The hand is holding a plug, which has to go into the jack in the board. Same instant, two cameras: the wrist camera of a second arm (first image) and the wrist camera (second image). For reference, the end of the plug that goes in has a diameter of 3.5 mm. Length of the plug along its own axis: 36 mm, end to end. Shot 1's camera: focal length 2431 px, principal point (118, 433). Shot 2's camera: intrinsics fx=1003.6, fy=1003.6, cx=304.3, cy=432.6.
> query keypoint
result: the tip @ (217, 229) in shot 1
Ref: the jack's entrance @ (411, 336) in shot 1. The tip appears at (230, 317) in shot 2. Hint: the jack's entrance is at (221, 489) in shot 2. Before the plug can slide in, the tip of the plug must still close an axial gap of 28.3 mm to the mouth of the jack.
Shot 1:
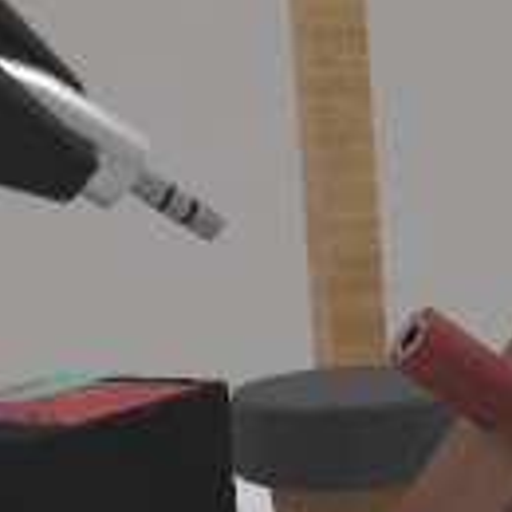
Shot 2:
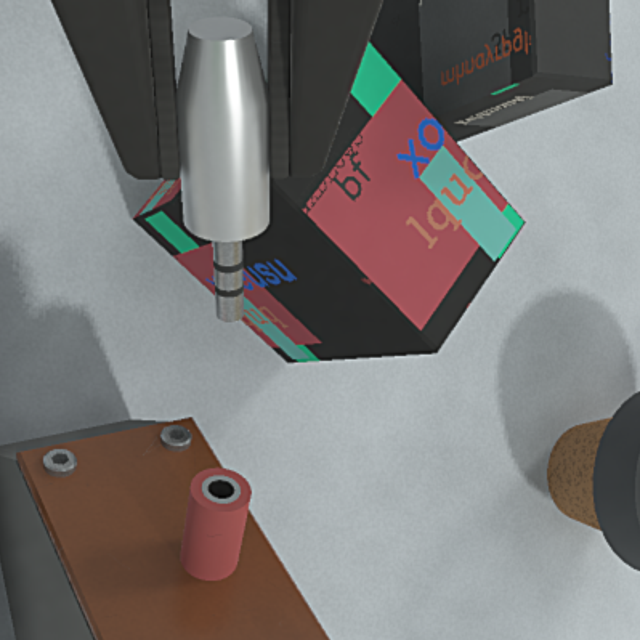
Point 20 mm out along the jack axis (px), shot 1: (283, 246)
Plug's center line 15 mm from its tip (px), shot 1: (117, 167)
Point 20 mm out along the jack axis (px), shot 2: (240, 381)
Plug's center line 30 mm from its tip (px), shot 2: (222, 84)
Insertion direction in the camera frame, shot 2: [-0.18, 0.74, 0.65]
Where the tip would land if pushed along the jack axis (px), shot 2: (204, 477)
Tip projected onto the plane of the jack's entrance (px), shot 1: (400, 358)
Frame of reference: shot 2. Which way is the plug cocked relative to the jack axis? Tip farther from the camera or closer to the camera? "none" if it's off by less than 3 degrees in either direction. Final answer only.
none
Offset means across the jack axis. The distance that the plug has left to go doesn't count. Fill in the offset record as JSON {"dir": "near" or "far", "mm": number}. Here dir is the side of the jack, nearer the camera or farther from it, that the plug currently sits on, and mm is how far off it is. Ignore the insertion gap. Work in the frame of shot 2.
{"dir": "far", "mm": 2}
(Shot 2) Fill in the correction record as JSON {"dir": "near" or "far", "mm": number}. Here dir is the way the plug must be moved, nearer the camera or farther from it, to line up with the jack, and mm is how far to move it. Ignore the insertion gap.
{"dir": "near", "mm": 2}
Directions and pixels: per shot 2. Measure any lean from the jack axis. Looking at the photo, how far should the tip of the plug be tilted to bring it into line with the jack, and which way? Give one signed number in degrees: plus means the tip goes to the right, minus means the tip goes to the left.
-8.9°
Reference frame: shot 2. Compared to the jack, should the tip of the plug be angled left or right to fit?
Left.
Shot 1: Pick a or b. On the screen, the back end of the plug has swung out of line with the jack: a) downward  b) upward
a
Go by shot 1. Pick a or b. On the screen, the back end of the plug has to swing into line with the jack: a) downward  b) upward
b
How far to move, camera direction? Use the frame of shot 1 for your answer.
1 mm away from the camera.
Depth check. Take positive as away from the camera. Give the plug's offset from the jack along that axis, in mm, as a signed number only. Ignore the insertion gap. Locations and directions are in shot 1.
-1
